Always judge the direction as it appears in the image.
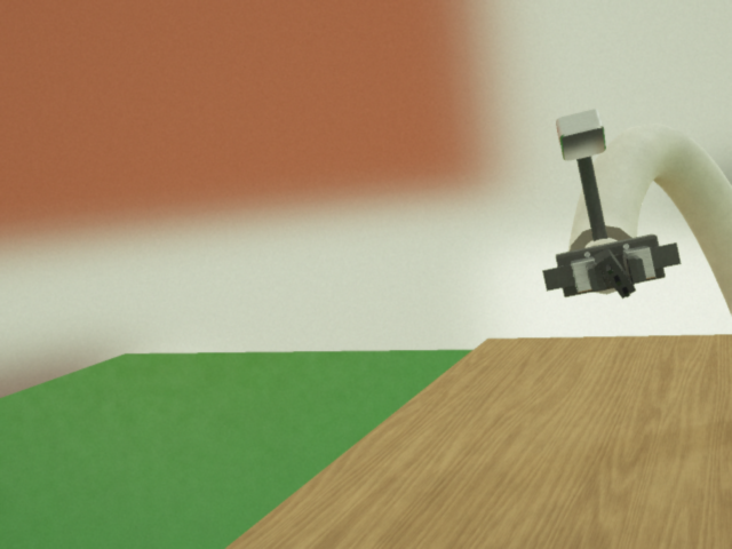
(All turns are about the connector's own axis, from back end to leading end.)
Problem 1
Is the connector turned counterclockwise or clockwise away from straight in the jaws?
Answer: counterclockwise
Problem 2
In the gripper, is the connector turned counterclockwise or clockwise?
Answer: counterclockwise
